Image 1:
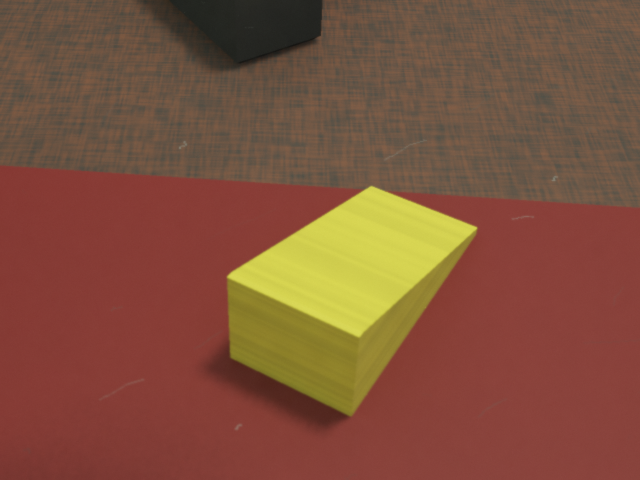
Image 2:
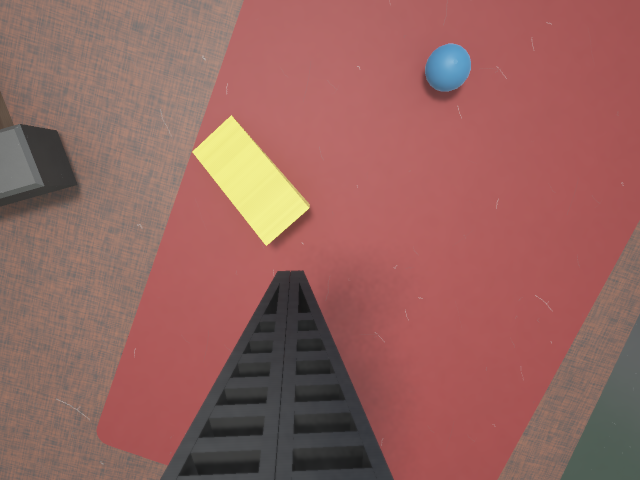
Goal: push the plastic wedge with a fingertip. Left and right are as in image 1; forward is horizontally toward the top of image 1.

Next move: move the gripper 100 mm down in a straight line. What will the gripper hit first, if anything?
Nothing
